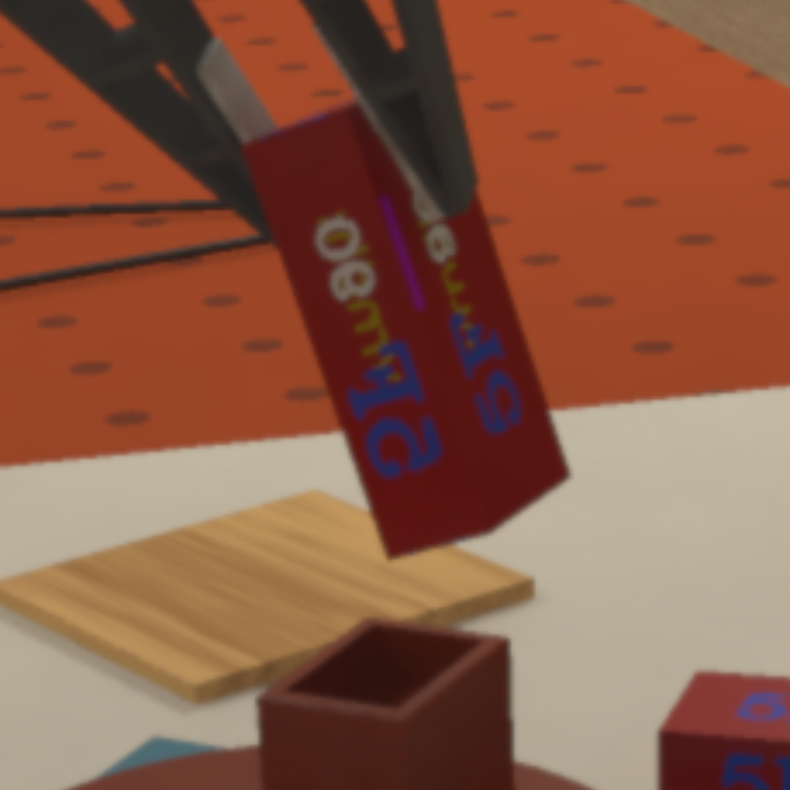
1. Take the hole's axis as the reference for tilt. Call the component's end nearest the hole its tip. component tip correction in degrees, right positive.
-16.9

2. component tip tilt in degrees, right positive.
16.9

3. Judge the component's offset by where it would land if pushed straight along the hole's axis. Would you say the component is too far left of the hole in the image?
No

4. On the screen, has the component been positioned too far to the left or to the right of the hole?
It has been positioned too far to the right.

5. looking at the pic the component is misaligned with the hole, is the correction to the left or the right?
to the left

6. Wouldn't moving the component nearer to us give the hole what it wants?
No

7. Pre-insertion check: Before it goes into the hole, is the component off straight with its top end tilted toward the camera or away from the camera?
Its top end is tilted 10.6° away from the camera.
